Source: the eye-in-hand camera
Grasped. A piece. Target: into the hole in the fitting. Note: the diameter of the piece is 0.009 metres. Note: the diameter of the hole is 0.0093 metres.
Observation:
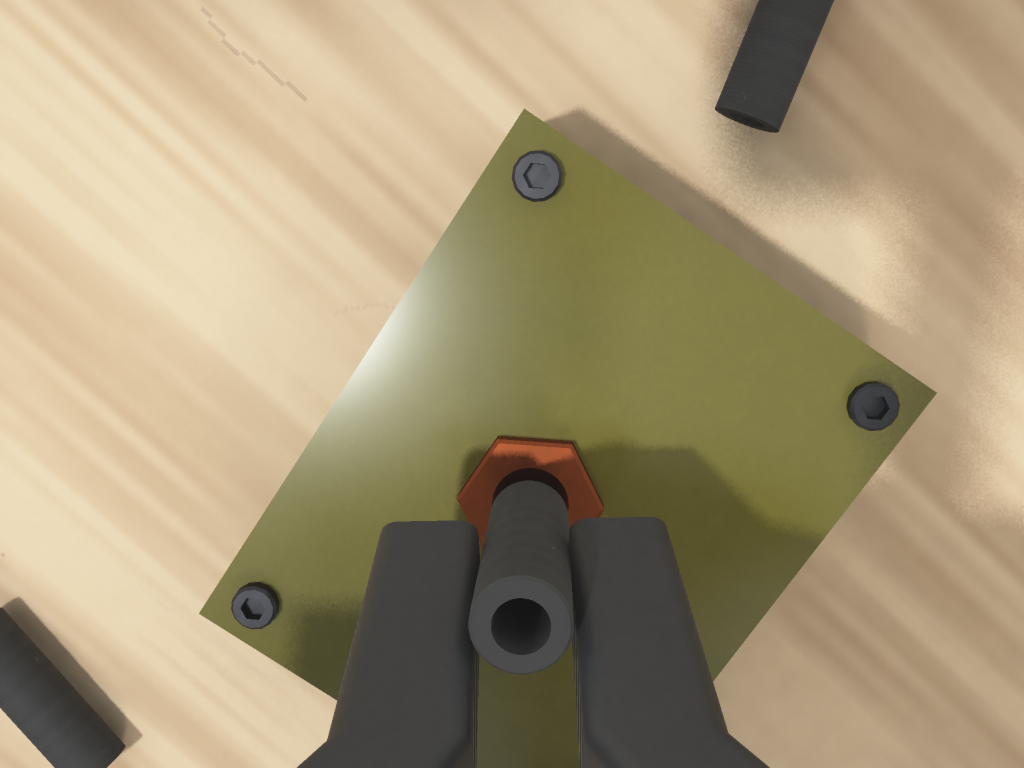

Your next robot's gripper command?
It's lined up and straight, so push it straight in.

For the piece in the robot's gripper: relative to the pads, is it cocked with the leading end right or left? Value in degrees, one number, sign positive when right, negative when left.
+2

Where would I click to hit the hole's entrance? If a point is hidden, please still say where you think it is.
[530, 505]

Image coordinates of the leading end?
[529, 518]

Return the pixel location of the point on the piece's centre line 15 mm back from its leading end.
[525, 566]

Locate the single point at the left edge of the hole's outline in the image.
[492, 501]

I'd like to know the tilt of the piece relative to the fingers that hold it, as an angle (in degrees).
27

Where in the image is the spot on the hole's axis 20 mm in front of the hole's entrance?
[525, 565]

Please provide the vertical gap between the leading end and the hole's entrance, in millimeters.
5

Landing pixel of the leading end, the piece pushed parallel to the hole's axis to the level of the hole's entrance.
[530, 504]

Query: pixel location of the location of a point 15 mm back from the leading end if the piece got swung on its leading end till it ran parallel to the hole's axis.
[525, 565]

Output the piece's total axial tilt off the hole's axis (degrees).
0
